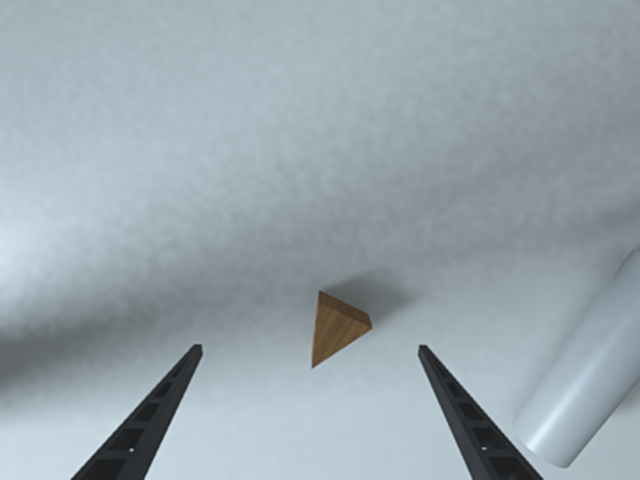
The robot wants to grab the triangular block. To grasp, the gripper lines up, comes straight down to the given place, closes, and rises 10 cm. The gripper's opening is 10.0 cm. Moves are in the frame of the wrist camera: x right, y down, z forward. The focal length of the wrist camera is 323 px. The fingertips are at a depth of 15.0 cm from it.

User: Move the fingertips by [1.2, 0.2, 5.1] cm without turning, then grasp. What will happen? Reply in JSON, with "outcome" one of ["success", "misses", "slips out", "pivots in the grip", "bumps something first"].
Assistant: {"outcome": "success"}

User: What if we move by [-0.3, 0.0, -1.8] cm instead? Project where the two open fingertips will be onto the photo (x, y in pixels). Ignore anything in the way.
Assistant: [178, 364] and [423, 364]

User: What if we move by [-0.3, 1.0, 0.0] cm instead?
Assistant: [195, 371] and [410, 371]

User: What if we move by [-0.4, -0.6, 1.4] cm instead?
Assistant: [204, 327] and [401, 328]
